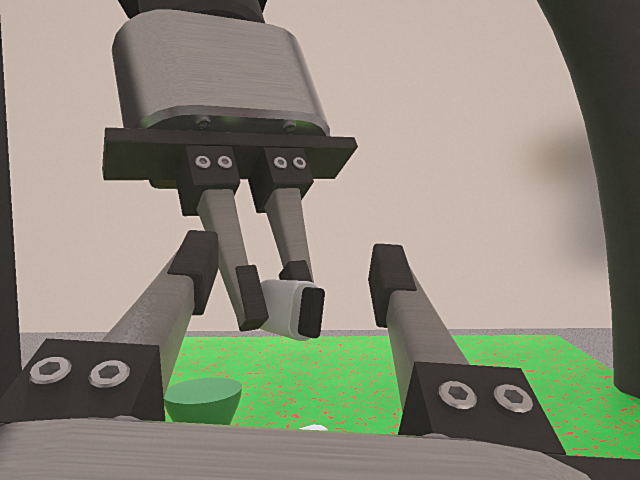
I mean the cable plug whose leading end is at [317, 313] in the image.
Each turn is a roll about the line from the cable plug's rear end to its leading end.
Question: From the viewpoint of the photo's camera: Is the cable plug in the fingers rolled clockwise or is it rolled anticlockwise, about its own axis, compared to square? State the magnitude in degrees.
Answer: Clockwise, 13°

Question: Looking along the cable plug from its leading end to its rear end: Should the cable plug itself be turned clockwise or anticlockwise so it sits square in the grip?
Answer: Anticlockwise

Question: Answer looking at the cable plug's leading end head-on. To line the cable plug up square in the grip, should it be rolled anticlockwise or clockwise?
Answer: Anticlockwise

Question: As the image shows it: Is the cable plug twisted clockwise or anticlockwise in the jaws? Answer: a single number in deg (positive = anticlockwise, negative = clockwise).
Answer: -13
